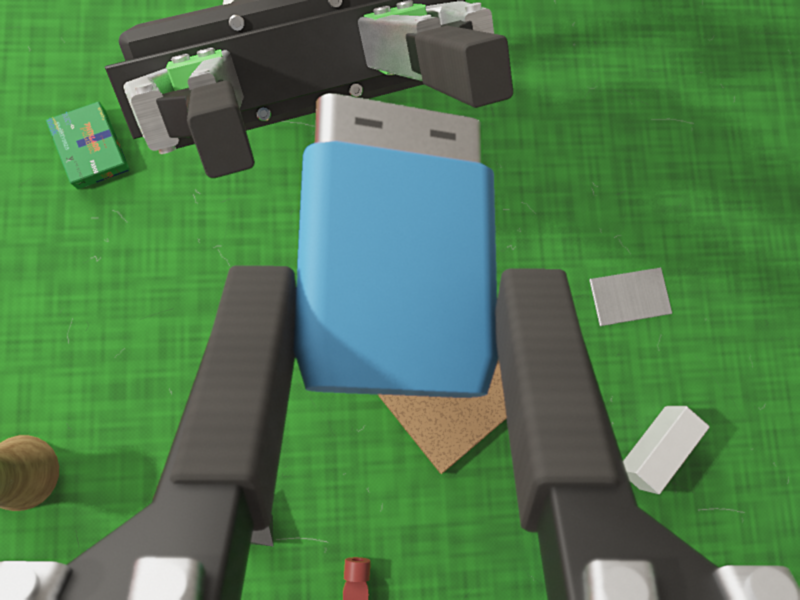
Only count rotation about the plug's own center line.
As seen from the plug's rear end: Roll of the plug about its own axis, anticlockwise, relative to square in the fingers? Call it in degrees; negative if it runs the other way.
-16

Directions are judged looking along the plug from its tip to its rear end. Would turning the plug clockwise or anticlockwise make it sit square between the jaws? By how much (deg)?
16° clockwise

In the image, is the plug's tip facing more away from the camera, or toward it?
Away
